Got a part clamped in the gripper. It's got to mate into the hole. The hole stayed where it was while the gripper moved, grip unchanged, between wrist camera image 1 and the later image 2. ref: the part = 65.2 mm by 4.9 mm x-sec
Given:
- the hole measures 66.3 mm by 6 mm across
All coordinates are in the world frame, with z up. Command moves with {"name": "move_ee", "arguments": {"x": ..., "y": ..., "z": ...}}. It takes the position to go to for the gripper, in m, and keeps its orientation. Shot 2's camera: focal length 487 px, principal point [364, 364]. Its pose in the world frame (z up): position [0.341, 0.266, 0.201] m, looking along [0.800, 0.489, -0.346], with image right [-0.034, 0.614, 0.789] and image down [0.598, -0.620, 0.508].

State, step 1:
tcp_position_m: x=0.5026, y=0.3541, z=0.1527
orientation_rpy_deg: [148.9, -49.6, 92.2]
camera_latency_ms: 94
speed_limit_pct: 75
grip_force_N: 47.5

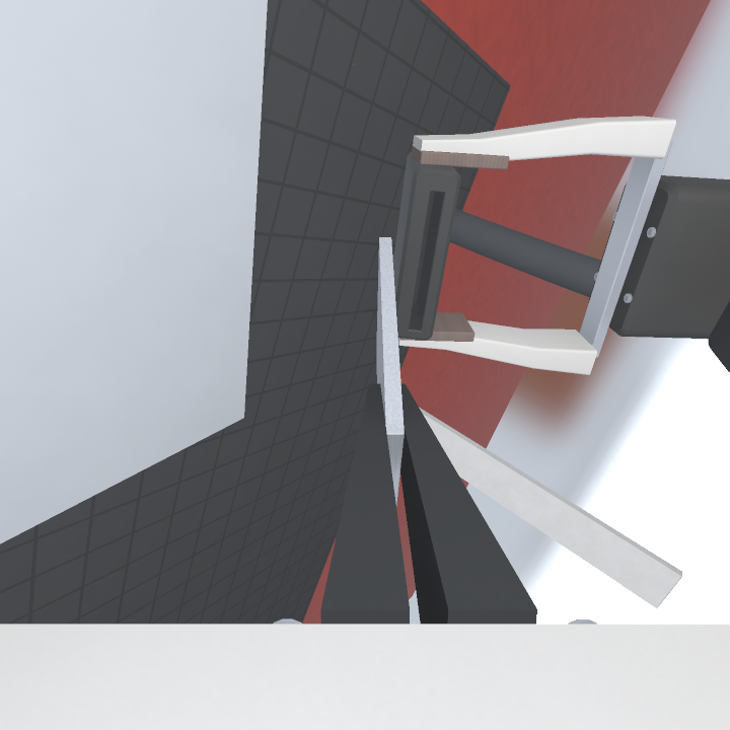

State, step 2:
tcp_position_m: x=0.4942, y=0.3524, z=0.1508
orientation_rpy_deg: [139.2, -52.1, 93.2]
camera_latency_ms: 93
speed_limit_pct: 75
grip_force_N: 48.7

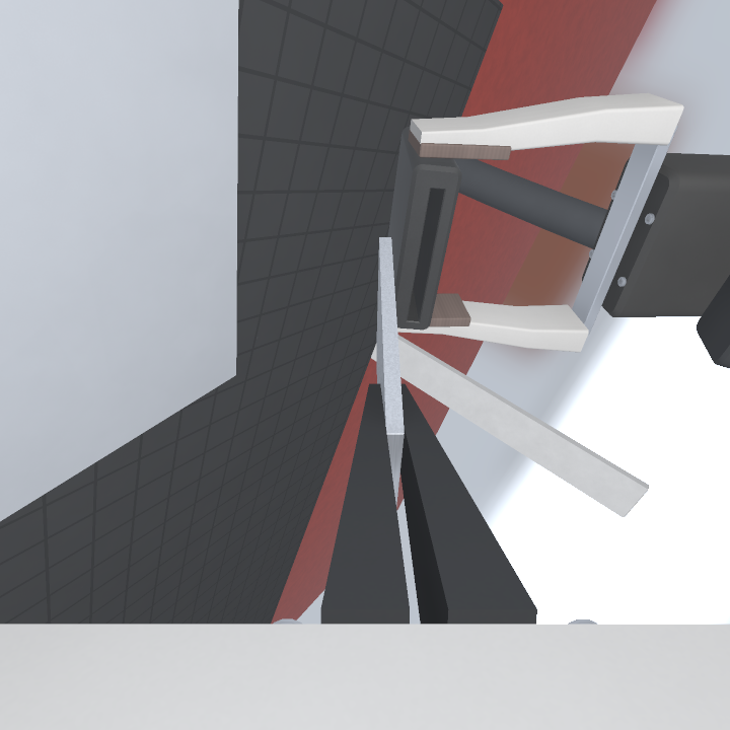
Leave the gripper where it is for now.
{"name": "move_ee", "arguments": {"x": 0.4942, "y": 0.3524, "z": 0.1508}}

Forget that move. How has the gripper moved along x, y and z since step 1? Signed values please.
x=-0.0084, y=-0.0017, z=-0.0019

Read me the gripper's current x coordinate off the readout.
0.4942 m
